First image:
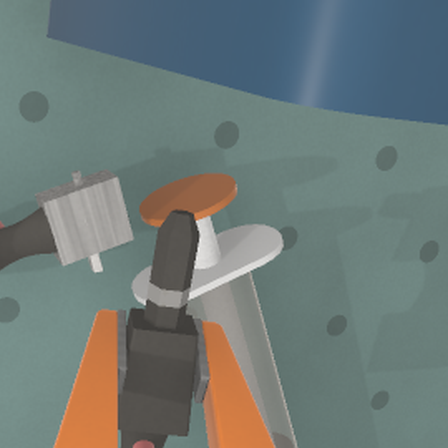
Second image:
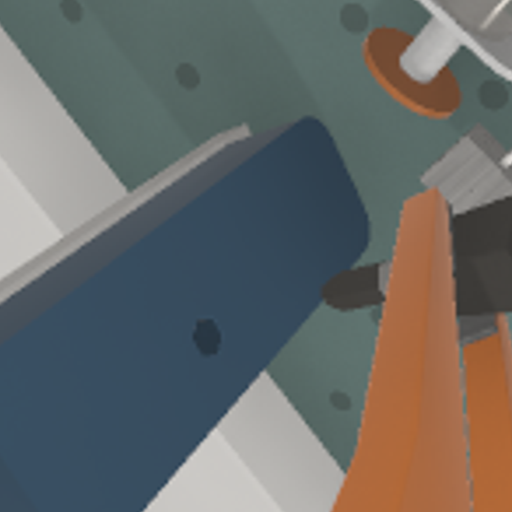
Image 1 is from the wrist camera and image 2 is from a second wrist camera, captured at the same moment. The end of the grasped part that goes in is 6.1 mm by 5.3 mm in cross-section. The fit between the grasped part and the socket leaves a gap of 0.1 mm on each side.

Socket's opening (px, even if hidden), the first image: (225,74)
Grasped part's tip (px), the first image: (182,212)
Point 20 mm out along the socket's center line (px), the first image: (197,229)
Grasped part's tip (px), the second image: (326,294)
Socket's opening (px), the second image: (208,336)
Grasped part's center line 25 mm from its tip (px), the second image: (479,262)
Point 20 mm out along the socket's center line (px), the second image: (313,315)
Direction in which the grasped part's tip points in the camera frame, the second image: [-0.85, 0.21, 0.49]
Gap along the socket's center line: 19.2 mm
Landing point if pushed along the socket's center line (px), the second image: (228,315)
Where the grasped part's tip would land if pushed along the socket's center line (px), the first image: (207,70)
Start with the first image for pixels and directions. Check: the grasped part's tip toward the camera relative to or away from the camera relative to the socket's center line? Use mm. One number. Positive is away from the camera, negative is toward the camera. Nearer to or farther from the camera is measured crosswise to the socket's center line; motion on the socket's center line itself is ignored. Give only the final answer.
5.3
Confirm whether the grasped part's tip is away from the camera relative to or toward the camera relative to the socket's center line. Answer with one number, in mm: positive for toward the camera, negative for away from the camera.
-5.3
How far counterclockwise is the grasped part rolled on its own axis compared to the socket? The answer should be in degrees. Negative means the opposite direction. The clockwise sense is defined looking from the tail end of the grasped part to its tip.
17
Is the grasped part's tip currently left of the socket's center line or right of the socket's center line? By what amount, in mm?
Left, 2.4 mm
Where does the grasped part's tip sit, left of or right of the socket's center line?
Left
